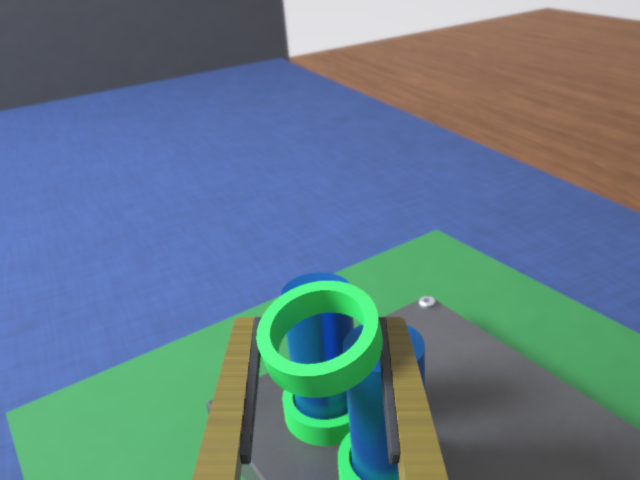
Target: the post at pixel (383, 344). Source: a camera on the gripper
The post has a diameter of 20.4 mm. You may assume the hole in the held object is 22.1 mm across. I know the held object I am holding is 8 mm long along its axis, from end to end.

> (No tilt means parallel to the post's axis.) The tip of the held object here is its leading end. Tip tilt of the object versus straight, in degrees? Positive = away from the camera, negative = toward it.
+11°
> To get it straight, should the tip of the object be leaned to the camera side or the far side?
Lean it 11° to the camera side.
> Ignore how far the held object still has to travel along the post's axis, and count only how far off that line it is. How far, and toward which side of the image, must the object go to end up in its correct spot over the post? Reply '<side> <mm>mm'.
right 15mm
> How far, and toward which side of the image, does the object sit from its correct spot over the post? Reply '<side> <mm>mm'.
left 15mm
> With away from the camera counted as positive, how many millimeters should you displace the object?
7 mm
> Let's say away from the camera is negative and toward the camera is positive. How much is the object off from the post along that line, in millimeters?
+7 mm
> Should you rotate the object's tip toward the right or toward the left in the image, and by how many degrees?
Toward the left, 7°
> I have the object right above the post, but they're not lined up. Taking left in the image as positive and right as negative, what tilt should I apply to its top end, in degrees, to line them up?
-7°
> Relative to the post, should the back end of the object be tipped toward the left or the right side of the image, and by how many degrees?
Toward the right side, 7 degrees
